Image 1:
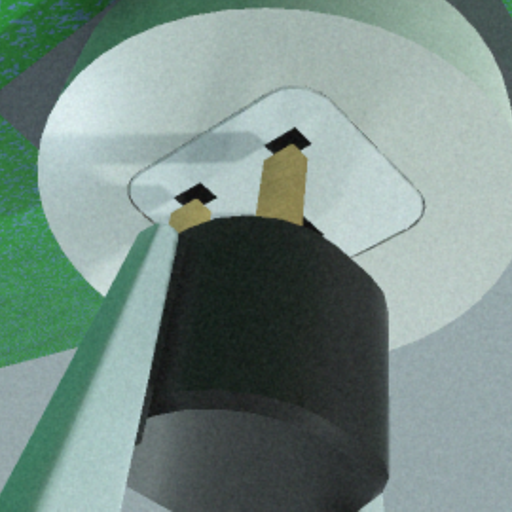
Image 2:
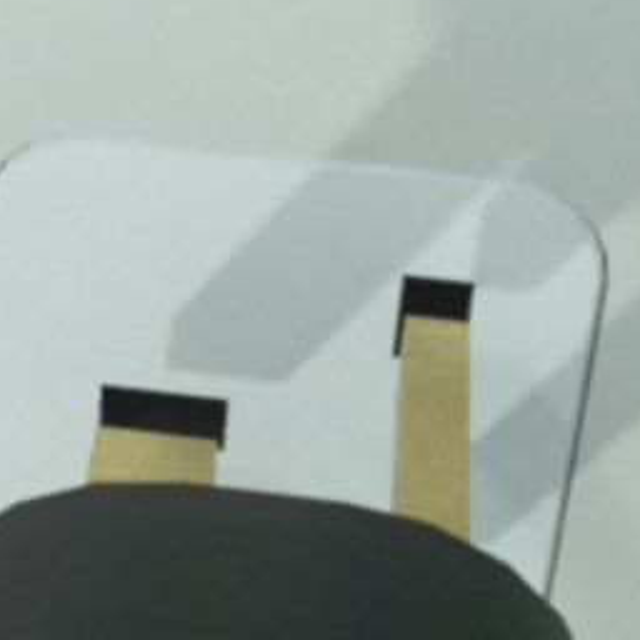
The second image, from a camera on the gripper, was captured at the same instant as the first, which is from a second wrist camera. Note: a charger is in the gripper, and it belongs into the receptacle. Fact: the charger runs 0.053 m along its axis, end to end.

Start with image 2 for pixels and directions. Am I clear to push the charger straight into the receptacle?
Yes. It's lined up and straight, so push it straight in.
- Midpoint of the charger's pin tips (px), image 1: (272,216)
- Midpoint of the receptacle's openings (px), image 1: (274,203)
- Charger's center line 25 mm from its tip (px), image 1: (258,325)
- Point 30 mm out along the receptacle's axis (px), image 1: (257,333)
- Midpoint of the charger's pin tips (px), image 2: (269,465)
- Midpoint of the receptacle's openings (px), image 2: (273,431)
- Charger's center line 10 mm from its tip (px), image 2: (256,584)
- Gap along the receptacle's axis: 3 mm
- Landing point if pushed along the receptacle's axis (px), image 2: (273,429)
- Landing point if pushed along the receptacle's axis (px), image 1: (273,204)
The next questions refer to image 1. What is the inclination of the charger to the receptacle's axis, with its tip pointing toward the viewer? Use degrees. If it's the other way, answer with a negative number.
0
